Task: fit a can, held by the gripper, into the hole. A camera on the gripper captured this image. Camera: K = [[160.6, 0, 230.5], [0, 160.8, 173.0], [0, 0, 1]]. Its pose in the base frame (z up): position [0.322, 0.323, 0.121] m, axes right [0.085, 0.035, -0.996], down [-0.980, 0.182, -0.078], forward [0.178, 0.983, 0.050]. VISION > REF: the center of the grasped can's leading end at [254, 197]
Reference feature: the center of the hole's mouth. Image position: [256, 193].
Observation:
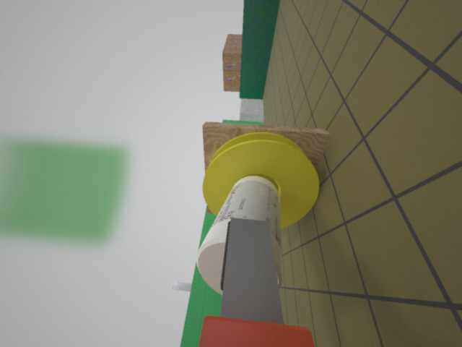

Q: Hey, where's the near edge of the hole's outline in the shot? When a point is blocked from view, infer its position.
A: [254, 174]

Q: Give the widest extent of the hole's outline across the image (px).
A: 46

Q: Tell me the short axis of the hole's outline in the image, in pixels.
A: 35

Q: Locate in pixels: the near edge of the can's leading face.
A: [254, 176]

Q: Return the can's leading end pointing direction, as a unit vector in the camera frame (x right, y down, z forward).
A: [0.25, -0.37, 0.90]

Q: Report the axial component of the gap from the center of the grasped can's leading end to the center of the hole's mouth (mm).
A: 14.3

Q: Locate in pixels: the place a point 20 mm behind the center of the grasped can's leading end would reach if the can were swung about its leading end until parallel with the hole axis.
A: [255, 209]

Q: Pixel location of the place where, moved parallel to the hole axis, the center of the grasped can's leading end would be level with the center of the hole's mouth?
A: [254, 189]

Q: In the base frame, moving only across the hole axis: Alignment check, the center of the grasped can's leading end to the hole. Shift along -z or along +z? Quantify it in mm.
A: 3.1 mm -z

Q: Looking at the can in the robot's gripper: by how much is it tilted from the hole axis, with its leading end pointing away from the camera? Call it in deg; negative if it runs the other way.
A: 11

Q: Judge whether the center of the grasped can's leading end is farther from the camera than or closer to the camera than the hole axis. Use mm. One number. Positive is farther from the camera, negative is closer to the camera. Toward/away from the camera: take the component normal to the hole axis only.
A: -7.0

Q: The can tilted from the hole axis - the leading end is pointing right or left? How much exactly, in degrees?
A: 8 deg right

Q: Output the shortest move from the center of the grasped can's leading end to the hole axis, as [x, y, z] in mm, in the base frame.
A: [-4.8, 4.5, -3.1]

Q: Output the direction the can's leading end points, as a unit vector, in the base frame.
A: [0.54, 0.82, -0.18]
